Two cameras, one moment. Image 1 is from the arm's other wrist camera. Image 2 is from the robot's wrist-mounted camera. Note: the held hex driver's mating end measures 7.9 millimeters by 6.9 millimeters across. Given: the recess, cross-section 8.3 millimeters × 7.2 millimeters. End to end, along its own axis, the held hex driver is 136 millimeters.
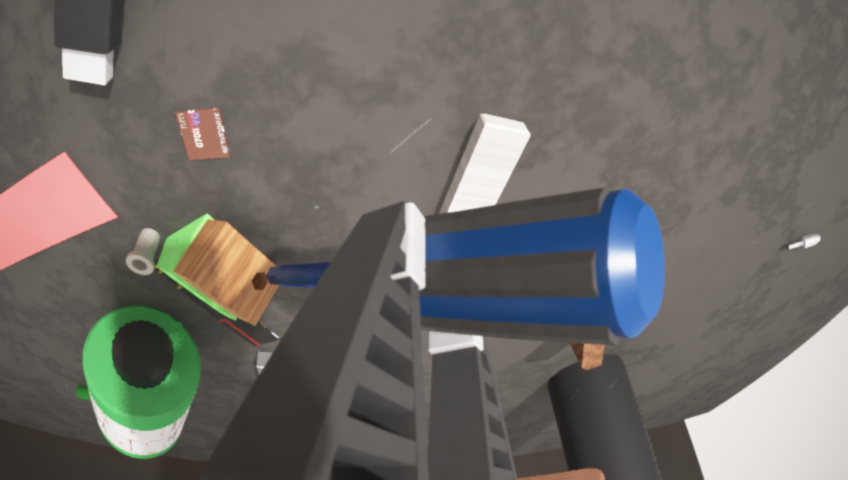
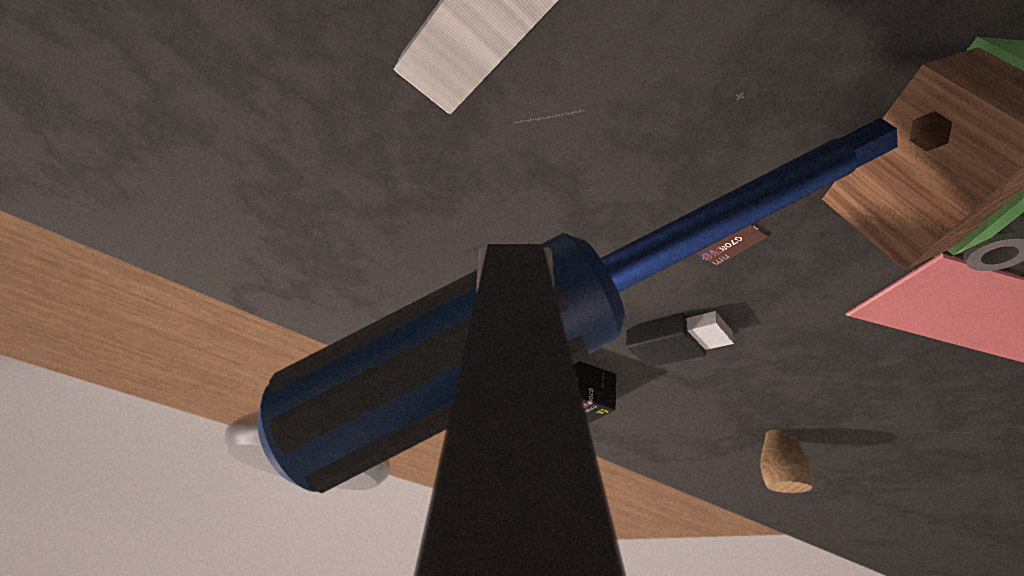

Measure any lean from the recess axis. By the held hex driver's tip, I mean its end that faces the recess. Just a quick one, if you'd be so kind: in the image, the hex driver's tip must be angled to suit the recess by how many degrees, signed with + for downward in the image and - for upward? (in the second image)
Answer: +7°

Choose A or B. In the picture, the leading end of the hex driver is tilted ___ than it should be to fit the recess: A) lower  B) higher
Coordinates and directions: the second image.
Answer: B

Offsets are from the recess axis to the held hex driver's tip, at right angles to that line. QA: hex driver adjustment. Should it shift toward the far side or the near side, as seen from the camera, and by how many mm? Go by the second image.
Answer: Near side, 2.8 mm

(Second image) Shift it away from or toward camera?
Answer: Toward

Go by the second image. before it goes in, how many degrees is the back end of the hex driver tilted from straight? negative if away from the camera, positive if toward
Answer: -14°

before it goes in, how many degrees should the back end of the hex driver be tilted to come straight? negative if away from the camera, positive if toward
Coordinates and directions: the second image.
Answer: +14°

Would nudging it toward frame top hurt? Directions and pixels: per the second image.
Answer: Yes

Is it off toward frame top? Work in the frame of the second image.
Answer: Yes

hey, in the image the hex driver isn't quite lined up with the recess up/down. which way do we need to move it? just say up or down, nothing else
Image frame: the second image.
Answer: down
